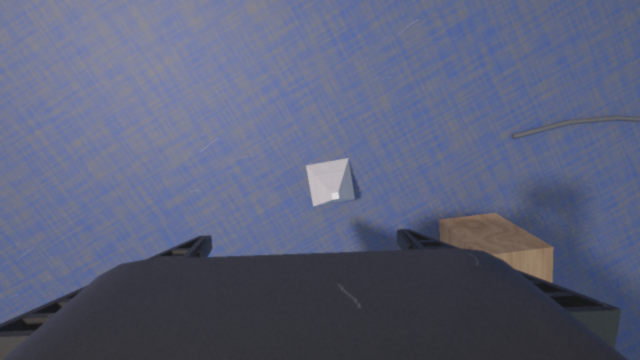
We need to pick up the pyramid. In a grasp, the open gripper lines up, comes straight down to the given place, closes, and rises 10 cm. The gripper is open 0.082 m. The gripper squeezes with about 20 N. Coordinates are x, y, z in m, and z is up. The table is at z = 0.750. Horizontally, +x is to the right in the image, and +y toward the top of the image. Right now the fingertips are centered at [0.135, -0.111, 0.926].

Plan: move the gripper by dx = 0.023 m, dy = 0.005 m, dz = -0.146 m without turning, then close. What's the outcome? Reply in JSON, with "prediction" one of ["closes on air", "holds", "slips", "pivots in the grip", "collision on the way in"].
{"prediction": "closes on air"}

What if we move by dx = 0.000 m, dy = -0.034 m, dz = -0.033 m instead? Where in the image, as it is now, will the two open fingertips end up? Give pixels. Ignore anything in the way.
[229, 278] and [379, 272]

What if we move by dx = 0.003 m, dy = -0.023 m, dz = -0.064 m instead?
[243, 238] and [375, 234]

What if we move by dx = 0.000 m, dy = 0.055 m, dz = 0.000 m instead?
[204, 115] and [401, 111]

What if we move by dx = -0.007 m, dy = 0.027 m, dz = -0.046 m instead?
[216, 163] and [365, 160]
